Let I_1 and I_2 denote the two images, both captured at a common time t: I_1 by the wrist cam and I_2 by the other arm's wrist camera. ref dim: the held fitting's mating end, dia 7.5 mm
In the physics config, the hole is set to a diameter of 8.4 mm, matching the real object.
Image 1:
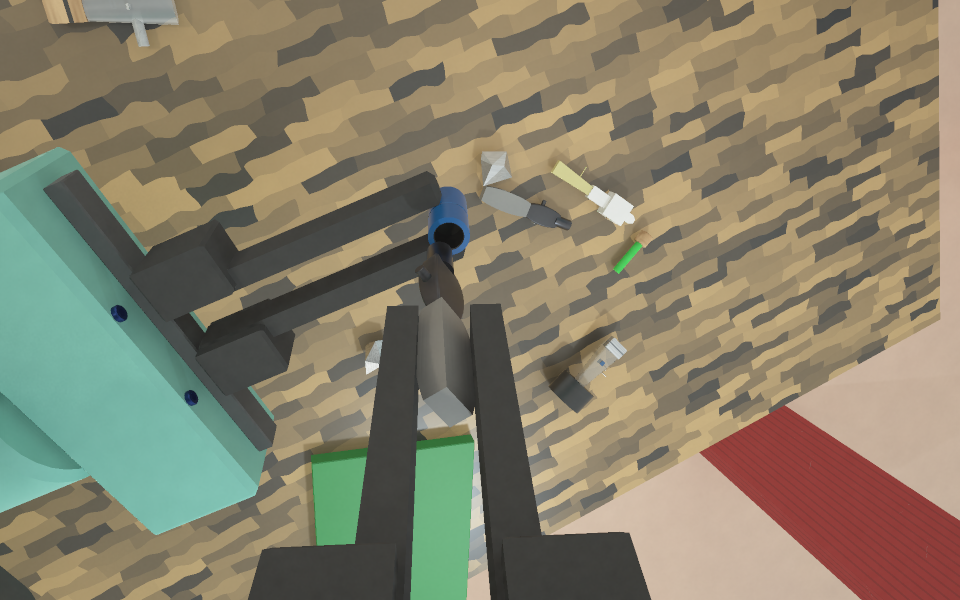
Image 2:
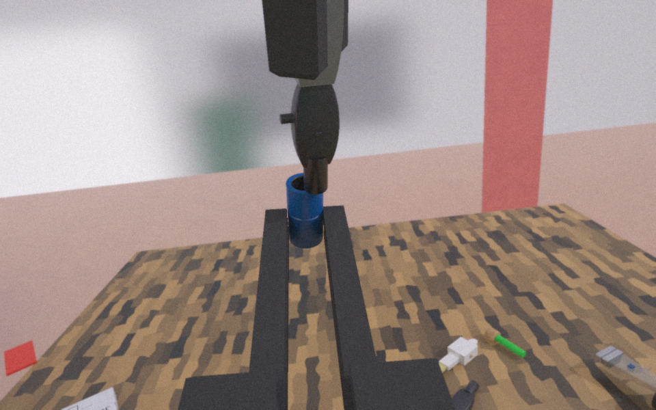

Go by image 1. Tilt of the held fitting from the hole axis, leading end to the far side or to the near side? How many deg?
far side, 0.7°

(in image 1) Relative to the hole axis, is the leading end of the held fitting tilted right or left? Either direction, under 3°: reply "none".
none

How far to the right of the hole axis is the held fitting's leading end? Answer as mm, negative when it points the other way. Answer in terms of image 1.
-2.9

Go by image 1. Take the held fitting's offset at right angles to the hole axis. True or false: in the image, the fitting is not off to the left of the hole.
False

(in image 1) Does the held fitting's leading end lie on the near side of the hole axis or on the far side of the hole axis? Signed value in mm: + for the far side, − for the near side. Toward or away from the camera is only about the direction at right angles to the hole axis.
4.8
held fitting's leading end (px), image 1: (439, 252)
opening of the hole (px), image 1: (448, 236)
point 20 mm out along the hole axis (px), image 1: (450, 270)
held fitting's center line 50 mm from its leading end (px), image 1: (445, 355)
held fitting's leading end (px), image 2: (315, 188)
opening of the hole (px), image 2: (304, 182)
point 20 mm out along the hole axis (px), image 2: (303, 126)
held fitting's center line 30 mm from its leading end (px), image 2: (314, 95)
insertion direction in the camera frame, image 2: [-0.01, 0.80, 0.60]
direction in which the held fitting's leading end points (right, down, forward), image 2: [-0.01, 0.81, 0.58]
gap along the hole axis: 0.8 mm
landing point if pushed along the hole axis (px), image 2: (315, 190)
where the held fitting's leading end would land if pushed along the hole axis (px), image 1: (439, 251)
